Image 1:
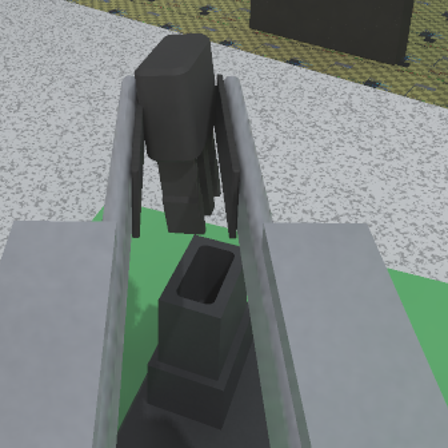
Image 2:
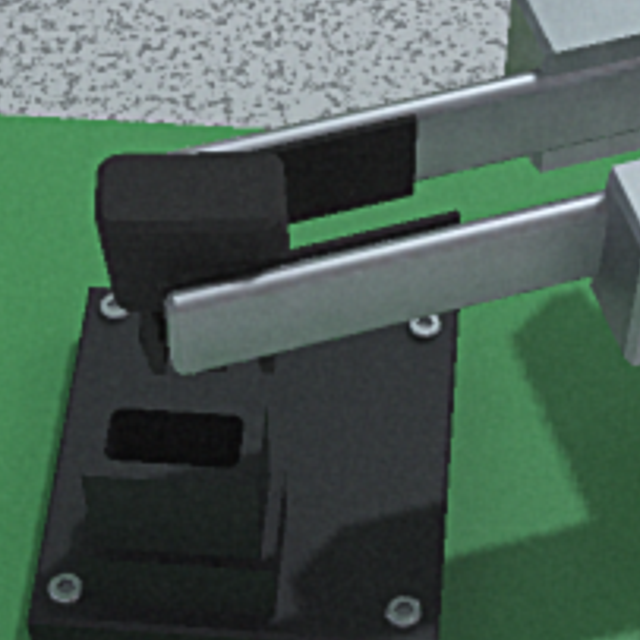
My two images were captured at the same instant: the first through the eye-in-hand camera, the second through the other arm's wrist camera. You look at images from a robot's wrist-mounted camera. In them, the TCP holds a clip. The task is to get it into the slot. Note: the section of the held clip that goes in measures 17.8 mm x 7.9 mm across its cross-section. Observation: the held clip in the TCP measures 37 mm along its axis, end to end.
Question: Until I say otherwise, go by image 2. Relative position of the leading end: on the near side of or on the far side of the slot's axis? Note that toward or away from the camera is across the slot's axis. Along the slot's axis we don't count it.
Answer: Near side

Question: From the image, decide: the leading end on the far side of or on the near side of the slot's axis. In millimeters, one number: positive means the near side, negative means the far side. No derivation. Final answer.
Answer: 2

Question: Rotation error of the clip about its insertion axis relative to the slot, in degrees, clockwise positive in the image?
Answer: -4.7

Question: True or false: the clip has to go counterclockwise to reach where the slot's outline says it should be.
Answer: False.

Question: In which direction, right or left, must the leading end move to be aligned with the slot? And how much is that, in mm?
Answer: Left, 7 mm

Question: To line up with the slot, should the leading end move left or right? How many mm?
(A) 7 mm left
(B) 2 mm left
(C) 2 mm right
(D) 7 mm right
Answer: A

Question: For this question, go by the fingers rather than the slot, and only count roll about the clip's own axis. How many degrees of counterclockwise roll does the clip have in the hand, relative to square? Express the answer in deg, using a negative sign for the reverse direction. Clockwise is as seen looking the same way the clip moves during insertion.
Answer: -17.1

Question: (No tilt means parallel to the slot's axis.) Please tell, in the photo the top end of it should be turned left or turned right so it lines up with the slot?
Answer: right

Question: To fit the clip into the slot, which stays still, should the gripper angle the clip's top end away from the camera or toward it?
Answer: Angle the top end 8.6 degrees away from the camera.

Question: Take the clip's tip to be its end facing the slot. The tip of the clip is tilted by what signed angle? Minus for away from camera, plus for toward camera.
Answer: -8.6°

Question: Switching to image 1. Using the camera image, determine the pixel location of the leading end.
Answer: x=195, y=211

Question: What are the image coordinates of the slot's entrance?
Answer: x=206, y=273

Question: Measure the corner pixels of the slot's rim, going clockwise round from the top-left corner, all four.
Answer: x=200, y=243, x=236, y=252, x=212, y=306, x=173, y=294

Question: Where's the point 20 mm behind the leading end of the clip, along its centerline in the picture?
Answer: x=184, y=128

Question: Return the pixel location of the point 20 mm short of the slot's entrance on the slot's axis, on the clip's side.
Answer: x=209, y=202

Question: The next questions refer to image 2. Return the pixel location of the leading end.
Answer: x=214, y=348

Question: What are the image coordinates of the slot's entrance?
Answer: x=174, y=437

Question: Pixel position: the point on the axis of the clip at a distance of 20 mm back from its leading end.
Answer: x=201, y=267

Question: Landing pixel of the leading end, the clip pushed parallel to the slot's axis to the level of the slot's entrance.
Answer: x=222, y=445

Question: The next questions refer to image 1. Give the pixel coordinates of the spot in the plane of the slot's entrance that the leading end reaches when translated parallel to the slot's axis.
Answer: x=193, y=291
